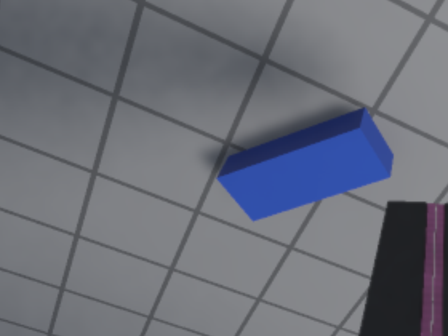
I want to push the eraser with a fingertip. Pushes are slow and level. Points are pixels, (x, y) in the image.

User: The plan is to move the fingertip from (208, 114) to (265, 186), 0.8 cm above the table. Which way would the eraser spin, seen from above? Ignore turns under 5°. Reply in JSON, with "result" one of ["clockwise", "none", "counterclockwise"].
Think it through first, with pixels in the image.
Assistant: In the image, it goes mostly down.
The center of mass is at (306, 166).
The push's line passes left of the center of mass.
Pushing down, left of the center of mass, turns it counterclockwise.
Answer: {"result": "counterclockwise"}
